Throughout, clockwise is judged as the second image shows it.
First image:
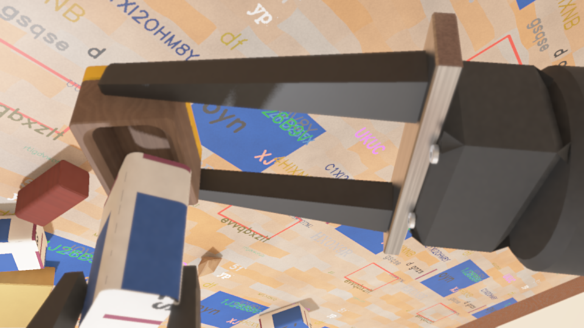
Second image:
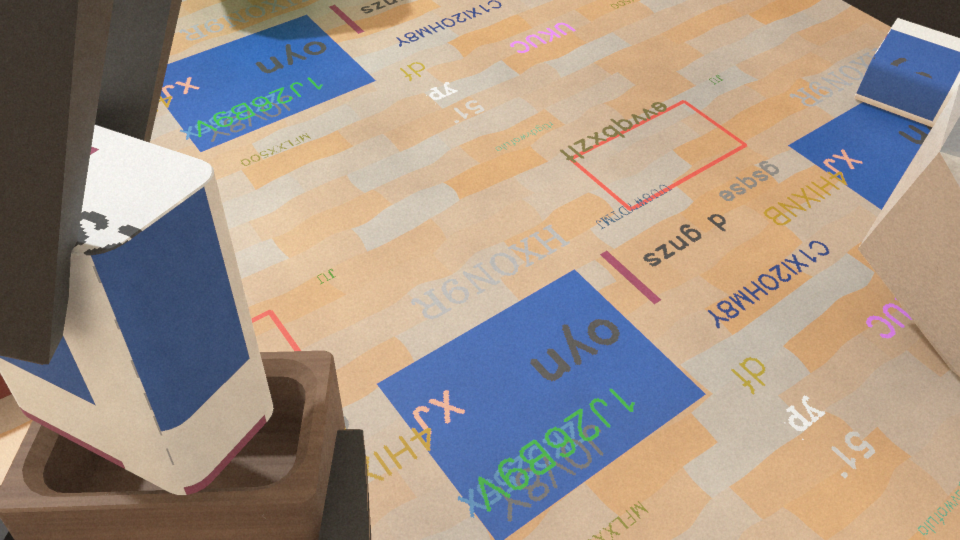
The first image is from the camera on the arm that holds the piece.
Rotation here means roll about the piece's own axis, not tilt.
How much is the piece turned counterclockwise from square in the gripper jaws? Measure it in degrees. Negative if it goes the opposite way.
-30
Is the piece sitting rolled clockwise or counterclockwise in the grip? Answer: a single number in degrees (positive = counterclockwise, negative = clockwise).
-30
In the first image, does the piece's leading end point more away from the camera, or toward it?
away
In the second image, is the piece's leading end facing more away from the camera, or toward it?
away
